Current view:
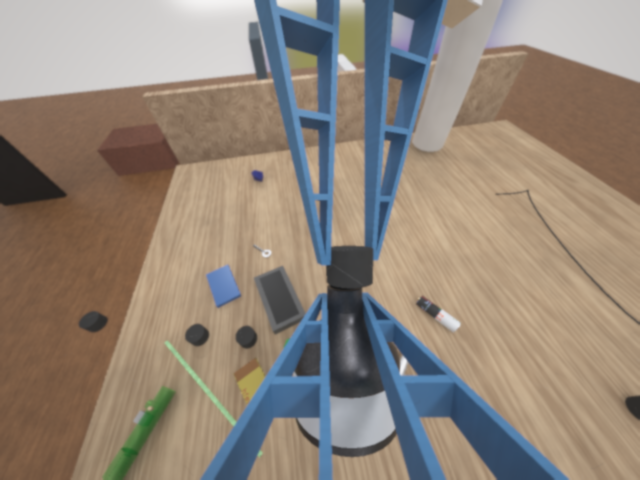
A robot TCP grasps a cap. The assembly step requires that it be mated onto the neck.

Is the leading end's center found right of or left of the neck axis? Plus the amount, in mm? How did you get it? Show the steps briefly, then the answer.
Leading end at (349, 281), neck at (344, 285)
Gap along the axis ≈ 3.0 mm
Pushed straight on, it lands at (349, 288)
Its miss has a component of 4.9 px right
Scale that way ≈ 2.1 px/mm
Offset = 4.9 / 2.1 = 2.3 mm
Answer: right, 2.3 mm

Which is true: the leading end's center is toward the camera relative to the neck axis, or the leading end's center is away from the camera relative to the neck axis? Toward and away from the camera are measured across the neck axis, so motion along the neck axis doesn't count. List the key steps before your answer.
Leading end at (349, 281), neck at (344, 285)
Gap along the axis ≈ 3.0 mm
Pushed straight on, it lands at (349, 288)
Its miss has a component of 2.2 px toward the camera
Scale that way ≈ 0.55 px/mm
Offset = 2.2 / 0.55 = 4.0 mm
Answer: toward

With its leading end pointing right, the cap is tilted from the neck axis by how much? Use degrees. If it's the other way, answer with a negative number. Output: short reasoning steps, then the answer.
Leading end at (349, 281)
10 mm back along its center line: (349, 260)
If it were straight, that would be at (349, 260)
The difference has a component of 0.2 px right
At about 2.16 px/mm, that's 0.2 / 2.16 = 0.1 mm
Its rear end leans asin(0.1 / 10) = 1° that way, so its leading end points left
Answer: -1

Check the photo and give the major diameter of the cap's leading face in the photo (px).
46 px

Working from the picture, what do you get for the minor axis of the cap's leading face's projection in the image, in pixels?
12 px

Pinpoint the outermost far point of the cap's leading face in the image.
(349, 276)

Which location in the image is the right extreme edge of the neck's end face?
(362, 286)

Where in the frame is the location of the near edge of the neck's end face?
(344, 290)

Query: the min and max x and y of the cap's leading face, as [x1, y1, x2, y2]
[326, 276, 372, 288]

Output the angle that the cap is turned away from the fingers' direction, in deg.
3°

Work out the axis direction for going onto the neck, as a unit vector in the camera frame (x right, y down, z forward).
[0.02, 1.00, 0.07]

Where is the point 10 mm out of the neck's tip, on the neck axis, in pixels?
(344, 265)

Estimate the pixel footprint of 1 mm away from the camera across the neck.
0.5

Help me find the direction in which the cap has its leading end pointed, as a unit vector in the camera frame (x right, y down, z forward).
[0.01, 1.00, 0.09]

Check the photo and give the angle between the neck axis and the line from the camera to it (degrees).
75°

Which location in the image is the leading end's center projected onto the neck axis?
(344, 279)
